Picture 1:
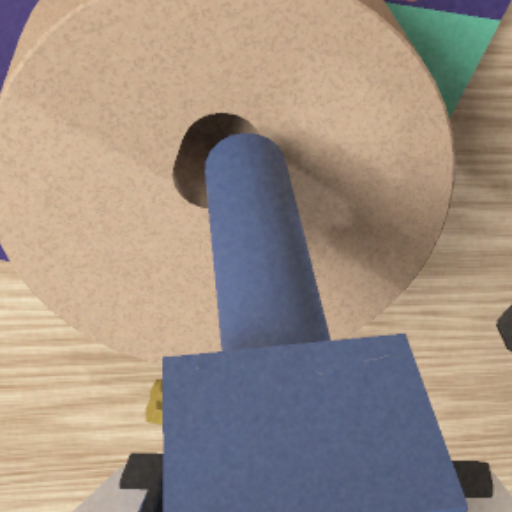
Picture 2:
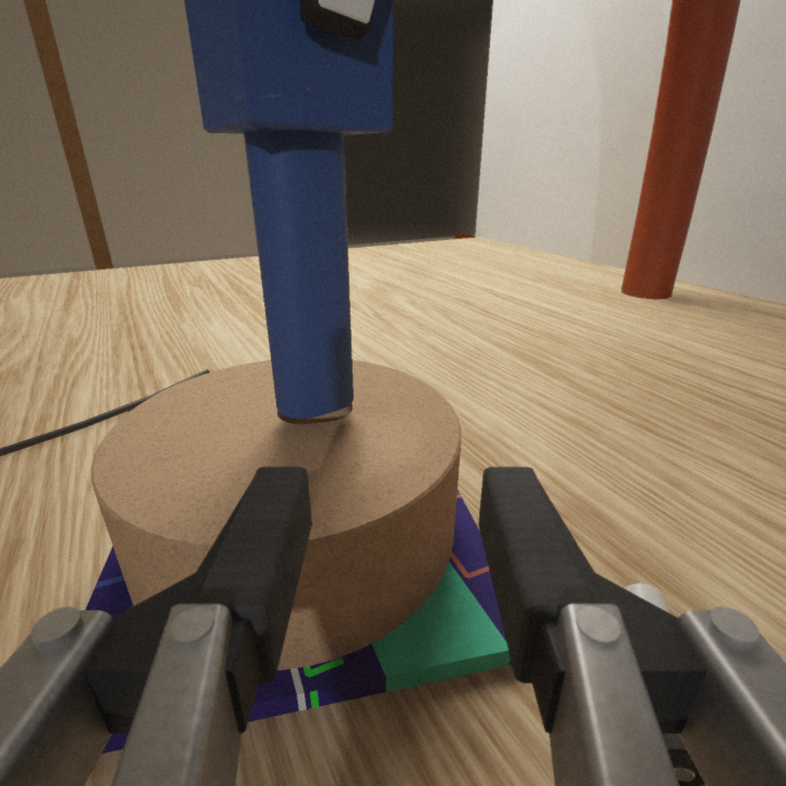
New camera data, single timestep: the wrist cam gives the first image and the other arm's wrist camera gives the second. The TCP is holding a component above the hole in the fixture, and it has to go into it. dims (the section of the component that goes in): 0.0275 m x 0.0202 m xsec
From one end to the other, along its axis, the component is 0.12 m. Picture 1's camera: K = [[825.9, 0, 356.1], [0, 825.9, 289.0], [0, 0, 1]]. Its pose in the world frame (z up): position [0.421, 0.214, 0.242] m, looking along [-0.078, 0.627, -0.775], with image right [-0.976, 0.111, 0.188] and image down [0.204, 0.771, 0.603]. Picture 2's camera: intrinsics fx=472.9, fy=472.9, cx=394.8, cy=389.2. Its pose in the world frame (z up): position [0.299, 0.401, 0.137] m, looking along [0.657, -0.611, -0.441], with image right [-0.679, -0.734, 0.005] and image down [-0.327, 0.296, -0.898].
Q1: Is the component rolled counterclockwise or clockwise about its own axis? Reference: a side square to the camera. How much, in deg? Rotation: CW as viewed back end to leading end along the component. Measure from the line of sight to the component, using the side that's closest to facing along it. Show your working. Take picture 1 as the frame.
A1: Across its leading end, its midline runs from (206,185) to (286,180)
Square to the camera, that would run from (206,188) to (286,176)
So it's rolled about 6° clockwise
=> 6° clockwise
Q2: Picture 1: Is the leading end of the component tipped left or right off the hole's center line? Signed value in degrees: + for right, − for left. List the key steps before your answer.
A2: Leading end at (246,182)
50 mm back along its center line: (267,305)
If it were straight, that would be at (267,305)
The difference has a component of 0.0 px left
At about 4.93 px/mm, that's 0.0 / 4.93 = 0.0 mm
Its back end leans asin(0.0 / 50) = 0° that way
=> 0
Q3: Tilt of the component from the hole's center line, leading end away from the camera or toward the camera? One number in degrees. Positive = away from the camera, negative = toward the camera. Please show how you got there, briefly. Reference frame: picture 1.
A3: Leading end at (246,182)
50 mm back along its center line: (267,305)
If it were straight, that would be at (267,305)
The difference has a component of 0.0 px toward the camera
At about 3.82 px/mm, that's 0.0 / 3.82 = 0.0 mm
Its back end leans asin(0.0 / 50) = 0° that way
=> 0
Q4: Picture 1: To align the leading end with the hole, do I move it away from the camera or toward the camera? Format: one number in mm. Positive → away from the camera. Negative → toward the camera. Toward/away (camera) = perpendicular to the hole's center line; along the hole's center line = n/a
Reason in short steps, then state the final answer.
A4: Picture 1: leading end at (246,182), hole at (218,162)
Picture 2: leading end at (315,401), hole at (315,409)
Let g be the gap along the axis, d the offset away from picture 1's camera, and s the offset to the right in picture 1
s ≈ 6.4 mm
In picture 1 it looks 5.6 mm out along the axis: 0.48 g + 0.88 d - 0.03 s = 5.6
In picture 2 it looks 2.6 mm out along the axis: 0.88 g - 0.22 d - 0.42 s = 2.6
Solving: g = 6.7 mm, d = 2.9 mm
=> -2.9
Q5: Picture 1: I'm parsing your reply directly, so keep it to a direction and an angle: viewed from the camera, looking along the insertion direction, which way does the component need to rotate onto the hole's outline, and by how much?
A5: clockwise 22°
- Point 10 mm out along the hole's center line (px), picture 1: (220,182)
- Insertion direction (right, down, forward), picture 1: [-0.19, -0.60, 0.78]
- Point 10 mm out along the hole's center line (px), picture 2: (313,384)
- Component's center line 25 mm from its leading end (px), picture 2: (310,334)
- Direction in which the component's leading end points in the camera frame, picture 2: [-0.01, 0.90, 0.44]
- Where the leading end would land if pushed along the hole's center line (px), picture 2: (317,418)
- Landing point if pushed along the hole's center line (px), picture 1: (244,169)
